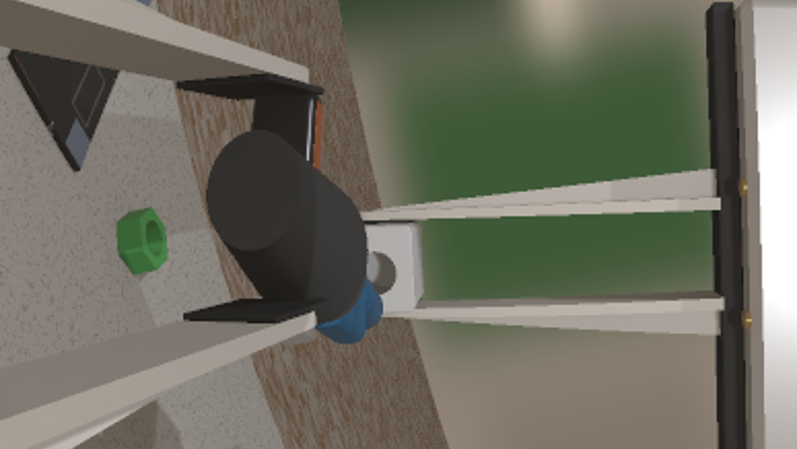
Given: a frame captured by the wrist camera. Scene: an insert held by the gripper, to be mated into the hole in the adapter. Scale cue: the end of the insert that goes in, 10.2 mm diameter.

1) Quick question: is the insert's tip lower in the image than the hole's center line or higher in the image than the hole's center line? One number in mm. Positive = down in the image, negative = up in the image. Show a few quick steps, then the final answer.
Tip at [361, 308], hole at [375, 273]
Gap along the axis ≈ 12.1 mm
Pushed straight in, it lands at [368, 301]
Its miss has a component of 27.7 px down in the image
Scale that way ≈ 4.18 px/mm
Offset = 27.7 / 4.18 = 6.6 mm
Final answer: 6.6
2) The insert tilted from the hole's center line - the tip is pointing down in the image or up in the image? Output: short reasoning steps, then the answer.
Tip at [361, 308]
50 mm back along its center line: [311, 254]
If it were straight, that would be at [319, 349]
The difference has a component of 93.2 px up in the image
At about 6.0 px/mm, that's 93.2 / 6.0 = 15.5 mm
Its tail end leans asin(15.5 / 50) = 18° that way, so its tip points down in the image
Final answer: Down
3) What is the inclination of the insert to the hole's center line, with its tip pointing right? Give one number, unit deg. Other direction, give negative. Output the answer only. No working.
1
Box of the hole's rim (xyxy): [353, 251, 396, 295]
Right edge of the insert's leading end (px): [382, 308]
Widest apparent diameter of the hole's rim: 44 px
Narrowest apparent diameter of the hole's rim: 42 px
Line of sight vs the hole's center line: 9 deg
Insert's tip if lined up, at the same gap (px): [368, 278]
